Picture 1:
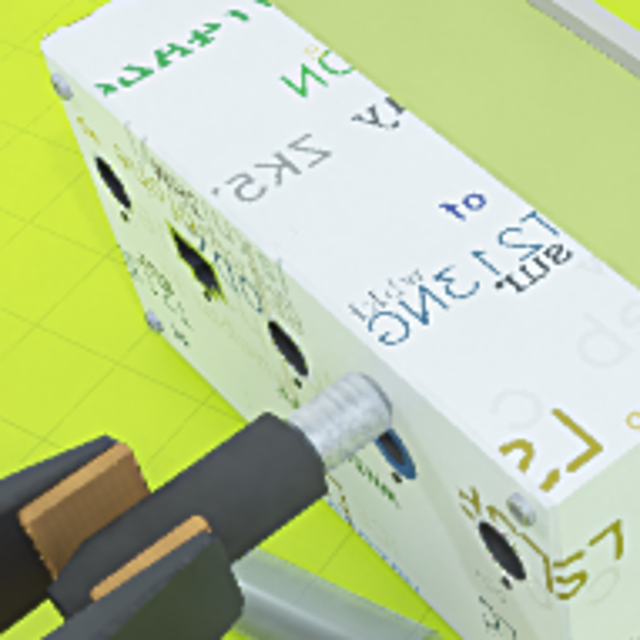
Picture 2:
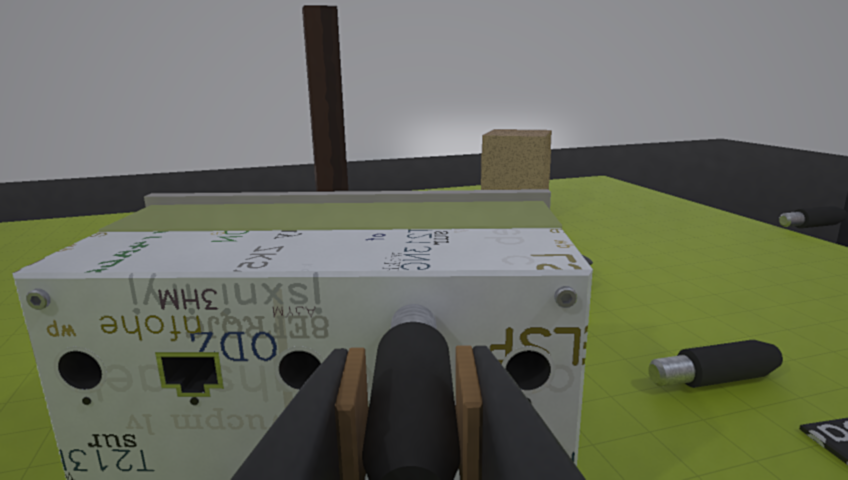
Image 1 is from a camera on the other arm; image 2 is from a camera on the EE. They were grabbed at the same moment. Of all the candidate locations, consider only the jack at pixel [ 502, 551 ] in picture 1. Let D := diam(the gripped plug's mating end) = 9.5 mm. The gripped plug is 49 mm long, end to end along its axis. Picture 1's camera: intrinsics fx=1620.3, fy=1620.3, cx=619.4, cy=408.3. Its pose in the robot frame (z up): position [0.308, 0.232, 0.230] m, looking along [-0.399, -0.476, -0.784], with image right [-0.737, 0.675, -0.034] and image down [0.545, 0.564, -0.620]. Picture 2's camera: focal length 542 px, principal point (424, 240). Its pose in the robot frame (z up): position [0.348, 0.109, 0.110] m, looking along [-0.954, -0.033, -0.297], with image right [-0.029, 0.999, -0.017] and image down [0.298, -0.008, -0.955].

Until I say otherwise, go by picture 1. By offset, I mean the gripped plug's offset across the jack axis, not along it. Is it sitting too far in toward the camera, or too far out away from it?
Too far out away from it
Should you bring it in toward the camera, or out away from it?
In toward the camera
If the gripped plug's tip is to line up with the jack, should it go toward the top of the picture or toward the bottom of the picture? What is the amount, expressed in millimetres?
27.2 mm down
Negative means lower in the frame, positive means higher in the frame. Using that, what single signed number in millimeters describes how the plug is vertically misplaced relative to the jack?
+27.2 mm
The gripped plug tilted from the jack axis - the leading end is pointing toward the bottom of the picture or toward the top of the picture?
Up
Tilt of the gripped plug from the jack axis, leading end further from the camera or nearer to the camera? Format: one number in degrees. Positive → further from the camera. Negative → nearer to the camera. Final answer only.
1
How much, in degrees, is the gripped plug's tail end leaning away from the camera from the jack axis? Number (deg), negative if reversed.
-1
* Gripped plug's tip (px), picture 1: (376, 394)
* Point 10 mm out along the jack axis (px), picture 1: (444, 594)
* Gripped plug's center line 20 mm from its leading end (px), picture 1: (259, 480)
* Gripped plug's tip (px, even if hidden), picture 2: (413, 321)
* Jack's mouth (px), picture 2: (527, 370)
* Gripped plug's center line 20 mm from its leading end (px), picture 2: (412, 371)
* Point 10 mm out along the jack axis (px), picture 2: (535, 396)
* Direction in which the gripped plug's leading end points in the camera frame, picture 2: [-0.01, -0.30, 0.95]
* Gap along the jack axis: 0.3 mm
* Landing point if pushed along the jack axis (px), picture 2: (413, 321)
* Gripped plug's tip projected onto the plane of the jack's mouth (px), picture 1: (378, 393)
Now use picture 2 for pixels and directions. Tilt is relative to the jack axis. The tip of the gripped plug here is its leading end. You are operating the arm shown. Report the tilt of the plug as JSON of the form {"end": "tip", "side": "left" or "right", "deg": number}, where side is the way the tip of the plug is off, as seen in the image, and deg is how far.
{"end": "tip", "side": "left", "deg": 2}
